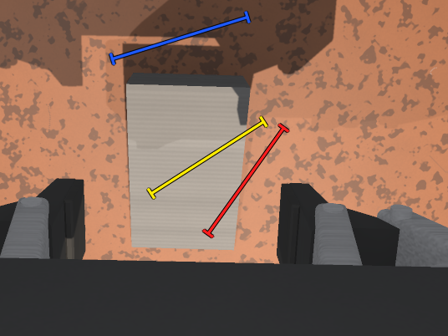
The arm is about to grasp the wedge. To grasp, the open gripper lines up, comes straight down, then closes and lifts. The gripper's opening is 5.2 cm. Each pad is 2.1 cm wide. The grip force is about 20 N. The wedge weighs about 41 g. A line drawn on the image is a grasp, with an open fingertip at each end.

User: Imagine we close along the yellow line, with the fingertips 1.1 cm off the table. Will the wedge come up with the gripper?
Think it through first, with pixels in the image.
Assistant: Open fingertips: [151, 193] and [263, 121]
Way in: a finger hits the wedge at [134, 177].
Answer: No.
